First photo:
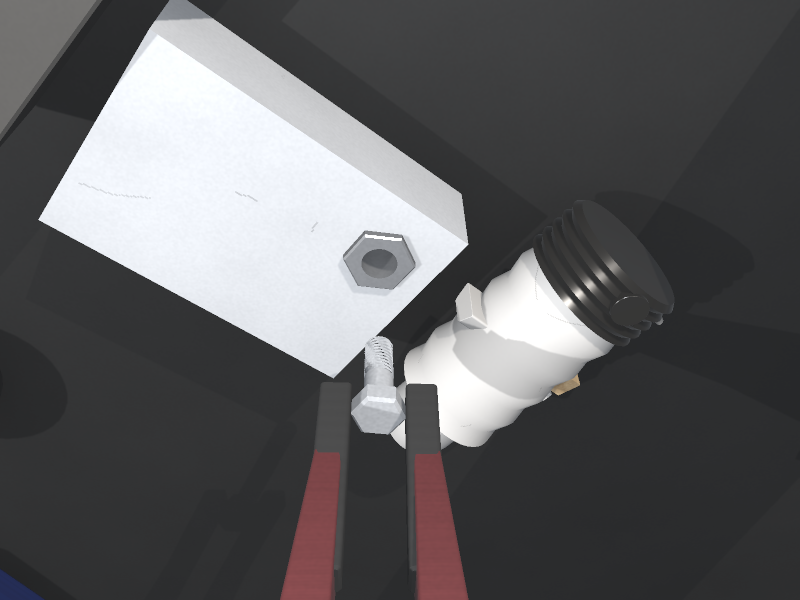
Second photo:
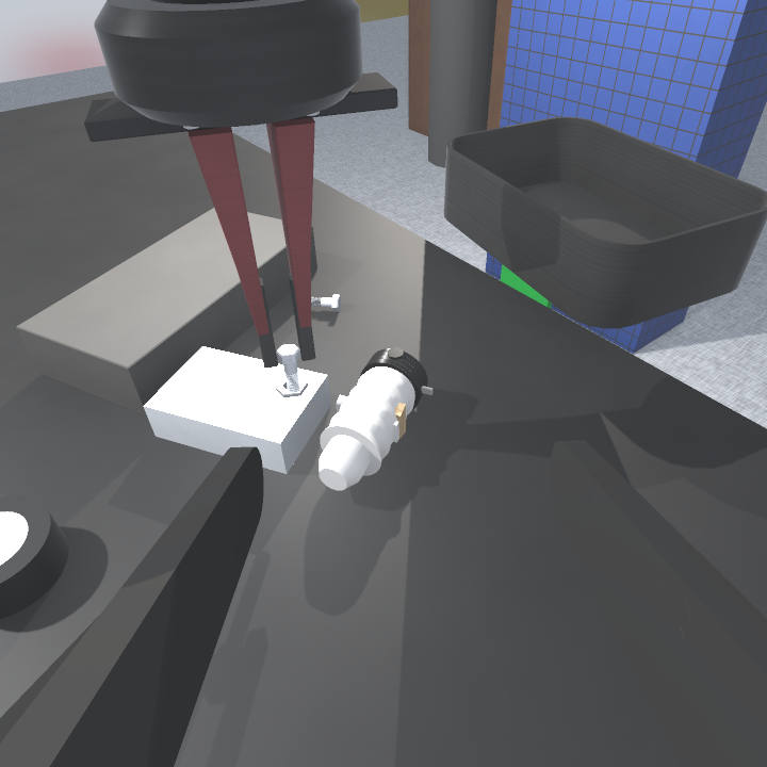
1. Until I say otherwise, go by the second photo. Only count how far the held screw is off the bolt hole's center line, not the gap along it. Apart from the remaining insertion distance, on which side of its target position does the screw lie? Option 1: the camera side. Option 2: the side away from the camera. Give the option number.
1
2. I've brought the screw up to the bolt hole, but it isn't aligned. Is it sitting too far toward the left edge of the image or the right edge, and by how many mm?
The right edge, 0.9 mm
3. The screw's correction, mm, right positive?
-0.9 mm
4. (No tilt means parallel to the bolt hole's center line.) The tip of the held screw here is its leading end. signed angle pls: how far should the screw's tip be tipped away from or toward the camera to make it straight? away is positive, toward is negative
+3.0°
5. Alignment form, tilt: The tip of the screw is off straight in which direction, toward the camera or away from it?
The tip is off straight by 3.0° toward the camera.
